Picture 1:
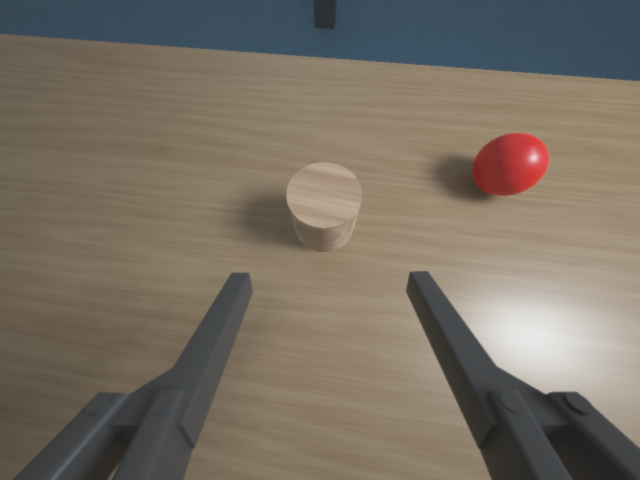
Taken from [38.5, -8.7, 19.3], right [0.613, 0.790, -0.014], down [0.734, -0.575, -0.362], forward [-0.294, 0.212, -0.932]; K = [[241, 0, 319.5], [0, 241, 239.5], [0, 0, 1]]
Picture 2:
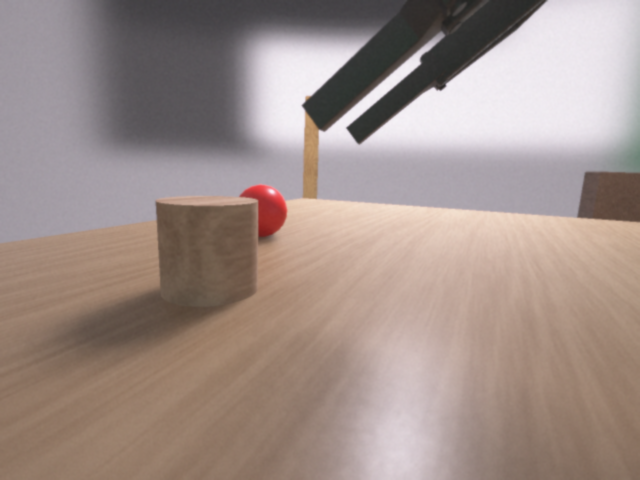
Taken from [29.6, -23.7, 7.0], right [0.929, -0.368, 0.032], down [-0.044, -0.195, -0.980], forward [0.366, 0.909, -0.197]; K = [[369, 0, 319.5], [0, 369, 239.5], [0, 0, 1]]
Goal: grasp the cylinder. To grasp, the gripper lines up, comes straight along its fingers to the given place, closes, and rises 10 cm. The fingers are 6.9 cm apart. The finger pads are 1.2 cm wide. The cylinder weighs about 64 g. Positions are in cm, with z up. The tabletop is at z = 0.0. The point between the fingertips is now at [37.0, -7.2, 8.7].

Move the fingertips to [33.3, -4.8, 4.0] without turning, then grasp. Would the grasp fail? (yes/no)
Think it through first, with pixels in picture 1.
Open fingertips: [271, 233] and [371, 232]
Their height above the table: 4.0 cm
Way in: clear.
The fingers overlap it by 0.6 cm from their tips.
They only catch its edge, so the first finger pushes it aside.
Answer: yes

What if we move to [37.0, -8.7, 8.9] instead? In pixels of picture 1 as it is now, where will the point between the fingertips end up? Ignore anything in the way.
[301, 303]

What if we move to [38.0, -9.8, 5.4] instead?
[302, 338]

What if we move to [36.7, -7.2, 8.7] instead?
[325, 277]

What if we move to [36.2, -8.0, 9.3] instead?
[302, 275]

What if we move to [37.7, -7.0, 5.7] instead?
[339, 300]

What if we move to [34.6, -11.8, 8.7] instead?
[211, 302]

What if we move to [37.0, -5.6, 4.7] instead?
[348, 278]

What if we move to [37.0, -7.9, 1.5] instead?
[319, 308]
